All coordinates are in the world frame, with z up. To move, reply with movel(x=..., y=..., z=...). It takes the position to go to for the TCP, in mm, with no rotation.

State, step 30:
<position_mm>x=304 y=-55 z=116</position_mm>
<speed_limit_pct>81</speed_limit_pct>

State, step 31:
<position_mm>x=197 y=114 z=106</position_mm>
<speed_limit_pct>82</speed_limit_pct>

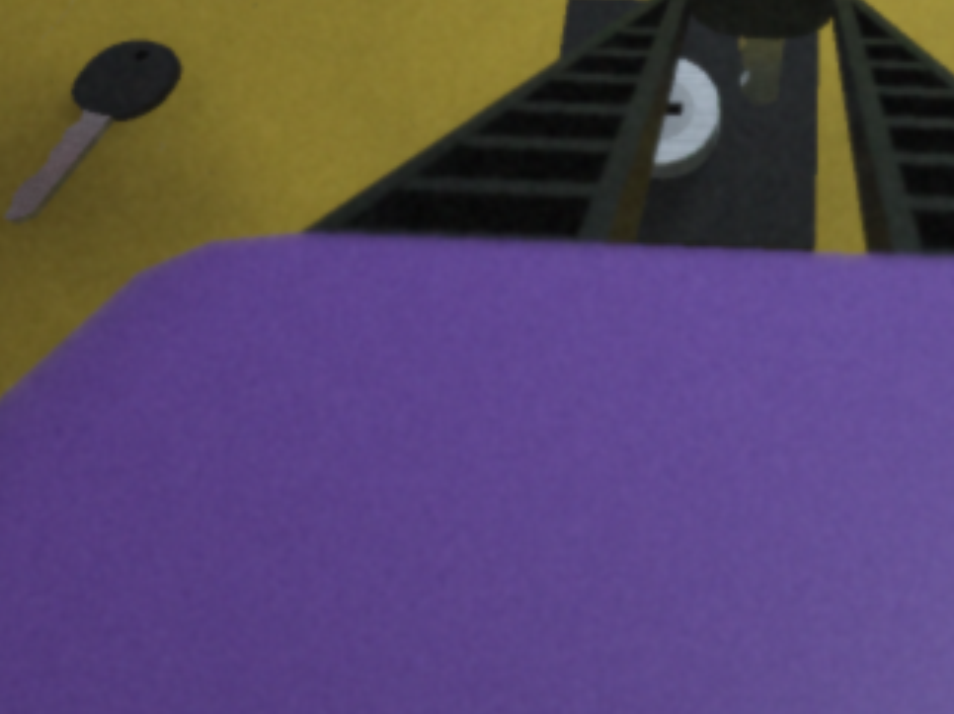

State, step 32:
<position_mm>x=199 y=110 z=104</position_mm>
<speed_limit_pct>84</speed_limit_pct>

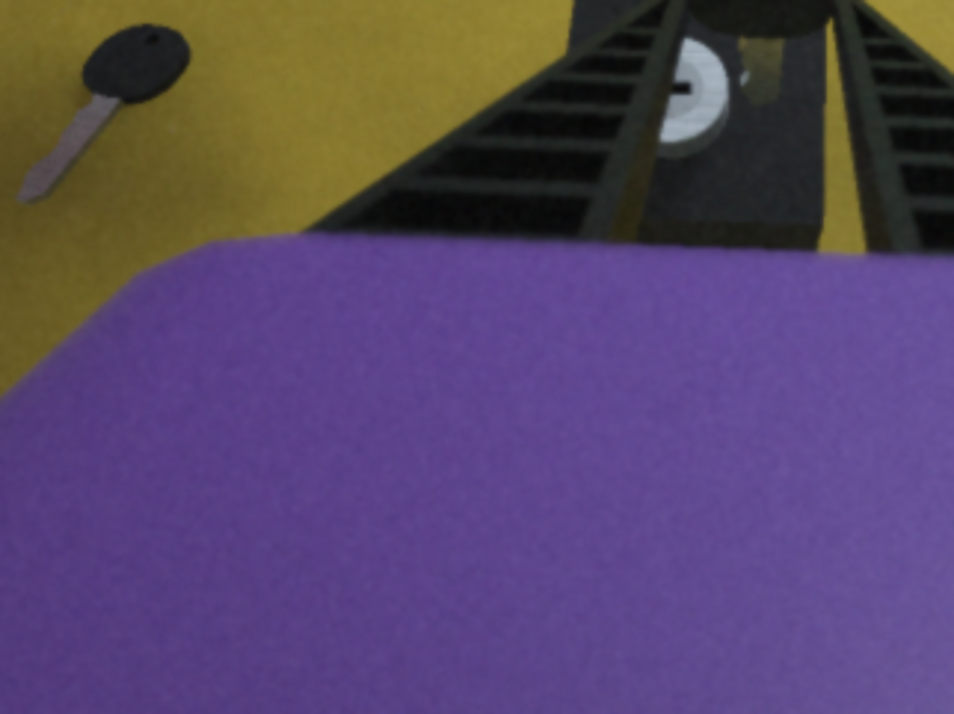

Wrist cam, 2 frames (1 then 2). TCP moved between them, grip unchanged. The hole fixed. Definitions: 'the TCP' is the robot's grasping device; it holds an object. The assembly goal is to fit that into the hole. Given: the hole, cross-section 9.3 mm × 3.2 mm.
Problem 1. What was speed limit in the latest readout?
84%
